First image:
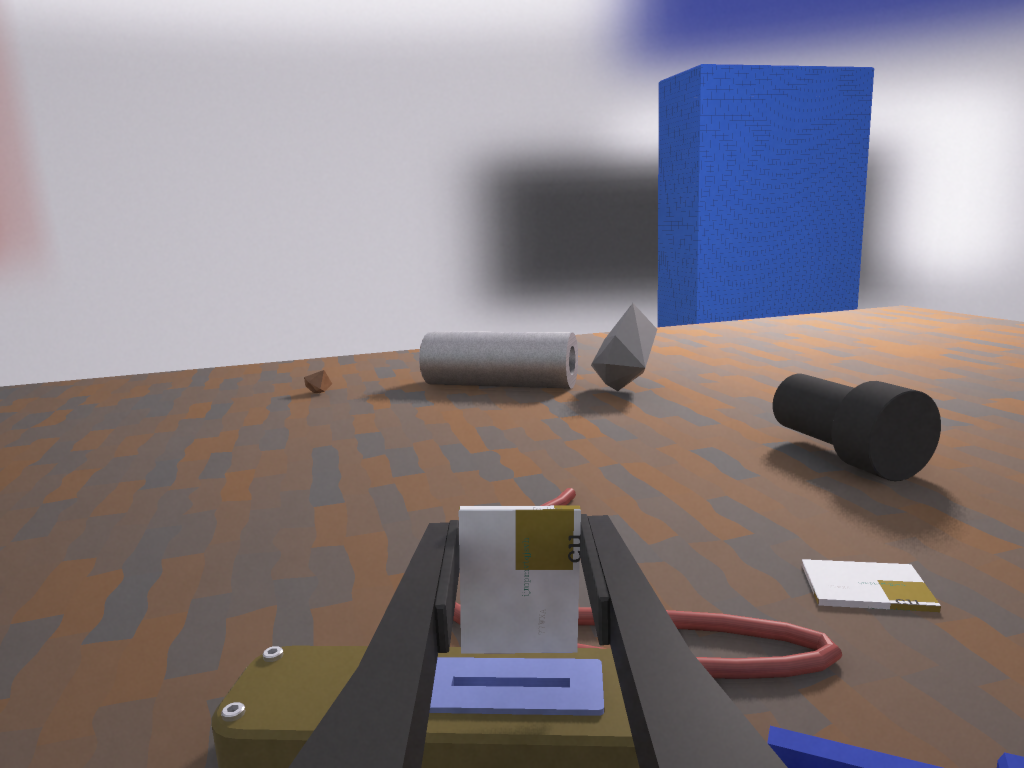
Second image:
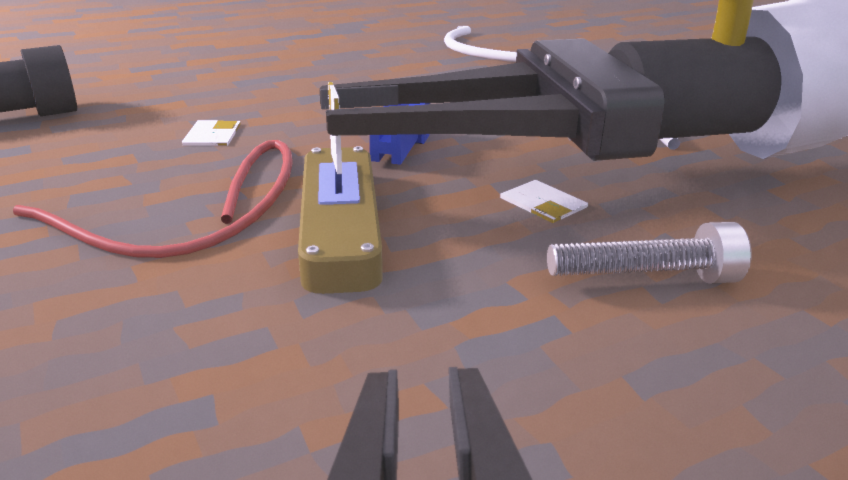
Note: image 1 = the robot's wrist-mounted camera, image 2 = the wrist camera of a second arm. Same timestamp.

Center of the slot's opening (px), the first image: [510, 681]
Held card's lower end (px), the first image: [519, 650]
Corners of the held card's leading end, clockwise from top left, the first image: [461, 648], [576, 647], [577, 653], [461, 654]
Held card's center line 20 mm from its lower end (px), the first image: [519, 563]
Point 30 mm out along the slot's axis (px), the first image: [504, 550]
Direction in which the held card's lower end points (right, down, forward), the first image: [0.00, 0.97, 0.24]
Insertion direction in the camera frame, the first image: [0.04, 0.97, 0.23]
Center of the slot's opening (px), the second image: [338, 180]
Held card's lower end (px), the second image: [336, 163]
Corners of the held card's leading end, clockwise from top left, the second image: [331, 153], [336, 153], [342, 173], [337, 174]
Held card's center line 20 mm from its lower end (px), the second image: [334, 118]
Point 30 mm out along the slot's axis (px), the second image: [335, 114]
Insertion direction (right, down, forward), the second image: [-0.02, 0.86, 0.50]
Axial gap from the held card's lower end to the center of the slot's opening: 7.2 mm
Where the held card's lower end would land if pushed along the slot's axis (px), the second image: [337, 178]
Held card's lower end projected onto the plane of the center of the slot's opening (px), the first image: [520, 680]
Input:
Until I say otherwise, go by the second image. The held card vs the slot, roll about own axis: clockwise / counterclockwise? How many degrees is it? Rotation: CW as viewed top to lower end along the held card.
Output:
5° counterclockwise
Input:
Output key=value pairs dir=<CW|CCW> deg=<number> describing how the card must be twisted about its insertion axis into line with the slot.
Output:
dir=CW deg=5
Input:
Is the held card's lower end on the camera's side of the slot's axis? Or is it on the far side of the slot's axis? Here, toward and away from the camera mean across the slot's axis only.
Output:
Far side
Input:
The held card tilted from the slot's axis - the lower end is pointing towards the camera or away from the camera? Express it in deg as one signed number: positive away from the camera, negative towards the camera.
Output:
-3
